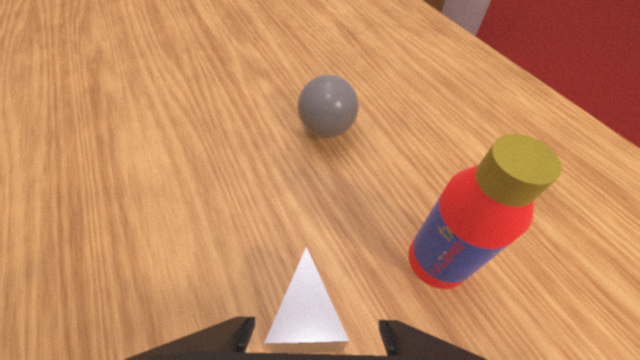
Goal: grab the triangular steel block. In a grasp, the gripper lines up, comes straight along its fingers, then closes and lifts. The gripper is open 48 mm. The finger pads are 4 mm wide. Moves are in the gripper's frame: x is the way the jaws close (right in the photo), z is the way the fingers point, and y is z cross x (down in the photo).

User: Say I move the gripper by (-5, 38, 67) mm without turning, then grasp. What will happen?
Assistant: It's held firmly, and lifts cleanly.
